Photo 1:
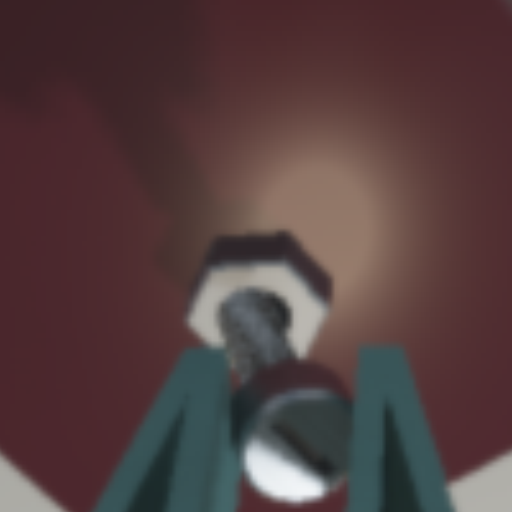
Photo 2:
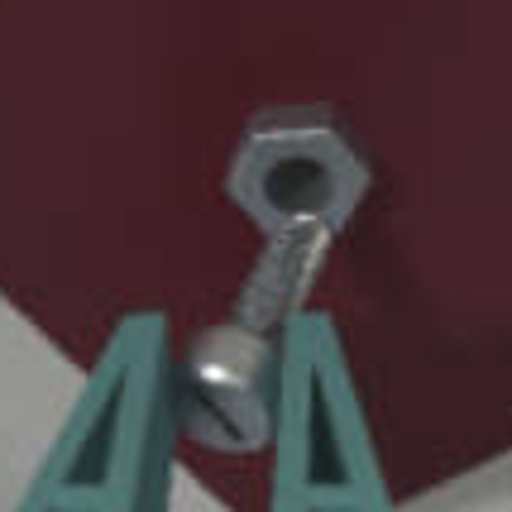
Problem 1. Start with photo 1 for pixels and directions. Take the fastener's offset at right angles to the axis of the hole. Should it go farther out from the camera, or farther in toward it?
Farther out from the camera, 3.2 mm.
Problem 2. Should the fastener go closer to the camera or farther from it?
Farther
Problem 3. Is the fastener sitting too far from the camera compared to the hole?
No
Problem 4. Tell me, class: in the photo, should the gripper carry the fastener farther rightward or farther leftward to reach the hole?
It should carry it farther rightward.
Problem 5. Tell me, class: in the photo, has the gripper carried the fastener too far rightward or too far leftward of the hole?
It has carried it too far leftward.
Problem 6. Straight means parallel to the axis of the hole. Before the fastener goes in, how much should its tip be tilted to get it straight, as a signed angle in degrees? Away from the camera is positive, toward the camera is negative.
-11°
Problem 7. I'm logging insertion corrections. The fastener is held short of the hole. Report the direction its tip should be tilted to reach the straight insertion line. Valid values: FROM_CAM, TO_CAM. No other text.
TO_CAM
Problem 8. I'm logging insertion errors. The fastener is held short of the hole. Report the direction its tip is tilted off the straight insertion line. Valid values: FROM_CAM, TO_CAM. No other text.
FROM_CAM
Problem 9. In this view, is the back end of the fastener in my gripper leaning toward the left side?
No
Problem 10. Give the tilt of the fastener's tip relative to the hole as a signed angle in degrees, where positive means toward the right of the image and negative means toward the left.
-15°
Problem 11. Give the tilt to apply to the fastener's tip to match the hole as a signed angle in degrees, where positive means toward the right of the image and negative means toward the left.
+15°
